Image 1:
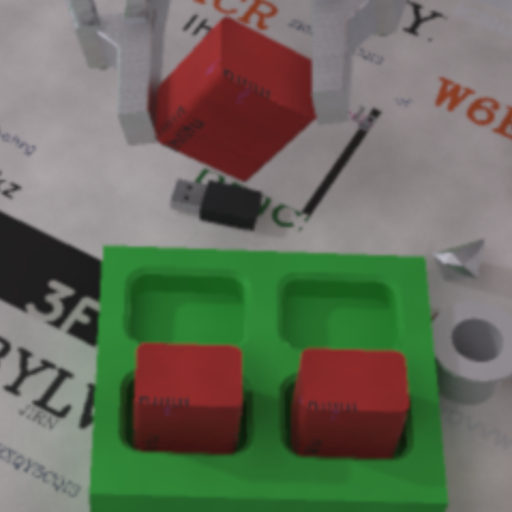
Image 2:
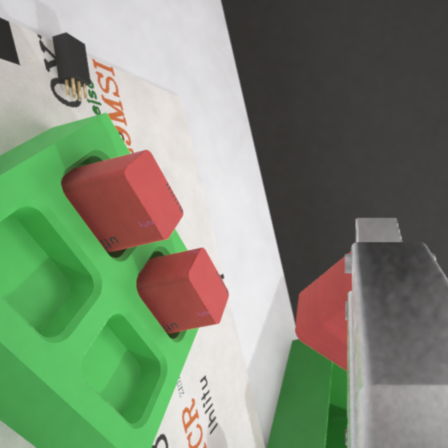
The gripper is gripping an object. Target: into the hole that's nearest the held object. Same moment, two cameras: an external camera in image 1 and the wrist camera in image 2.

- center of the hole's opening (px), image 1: (188, 306)
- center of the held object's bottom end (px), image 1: (203, 133)
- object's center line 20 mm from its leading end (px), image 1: (241, 96)
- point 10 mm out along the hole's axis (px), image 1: (189, 289)
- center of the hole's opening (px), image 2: (130, 367)
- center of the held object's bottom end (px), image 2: (331, 334)
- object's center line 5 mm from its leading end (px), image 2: (340, 327)
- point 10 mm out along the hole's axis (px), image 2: (152, 363)
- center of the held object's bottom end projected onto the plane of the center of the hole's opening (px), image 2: (125, 371)
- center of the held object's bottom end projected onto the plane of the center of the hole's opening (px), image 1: (191, 300)
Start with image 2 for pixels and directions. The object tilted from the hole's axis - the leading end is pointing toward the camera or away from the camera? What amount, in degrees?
23 degrees away
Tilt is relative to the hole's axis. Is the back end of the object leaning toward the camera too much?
Yes
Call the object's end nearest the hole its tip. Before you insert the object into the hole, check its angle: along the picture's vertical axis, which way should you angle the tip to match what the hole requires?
Up
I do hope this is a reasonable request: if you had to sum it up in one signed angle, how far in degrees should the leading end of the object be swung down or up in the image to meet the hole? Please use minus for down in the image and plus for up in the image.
+21°
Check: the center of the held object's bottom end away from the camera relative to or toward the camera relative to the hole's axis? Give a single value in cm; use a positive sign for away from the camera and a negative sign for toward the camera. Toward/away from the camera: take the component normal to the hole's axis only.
-0.28
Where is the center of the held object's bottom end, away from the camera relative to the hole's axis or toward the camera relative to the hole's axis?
toward
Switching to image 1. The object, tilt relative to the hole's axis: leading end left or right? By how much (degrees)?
31 degrees left
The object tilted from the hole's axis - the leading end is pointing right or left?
left
